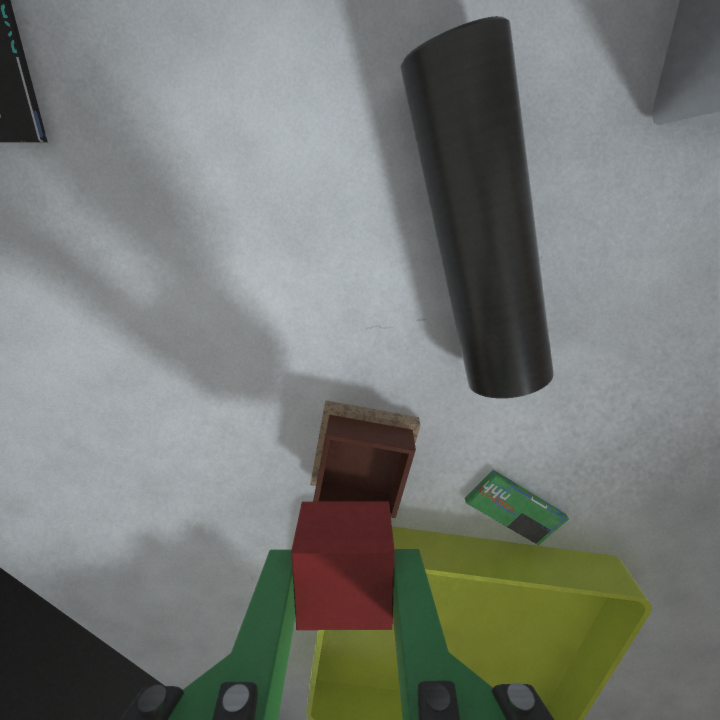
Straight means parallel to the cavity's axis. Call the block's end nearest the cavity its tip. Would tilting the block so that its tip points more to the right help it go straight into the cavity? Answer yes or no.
yes
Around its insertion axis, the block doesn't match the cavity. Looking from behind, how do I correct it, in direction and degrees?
Clockwise by 11°
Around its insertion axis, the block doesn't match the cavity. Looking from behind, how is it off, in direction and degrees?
Counter-clockwise by 11°
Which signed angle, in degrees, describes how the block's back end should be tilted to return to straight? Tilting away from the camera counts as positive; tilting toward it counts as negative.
+6°
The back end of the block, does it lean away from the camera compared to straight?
No
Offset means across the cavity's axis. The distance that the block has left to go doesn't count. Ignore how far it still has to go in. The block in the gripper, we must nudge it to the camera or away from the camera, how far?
To the camera, 3.0 mm.
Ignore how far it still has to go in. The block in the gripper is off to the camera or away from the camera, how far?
Away from the camera, 3.0 mm.
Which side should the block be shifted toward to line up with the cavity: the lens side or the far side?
the lens side
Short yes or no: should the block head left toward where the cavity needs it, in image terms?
No
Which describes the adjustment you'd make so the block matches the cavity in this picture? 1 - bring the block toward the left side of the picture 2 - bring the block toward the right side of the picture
2
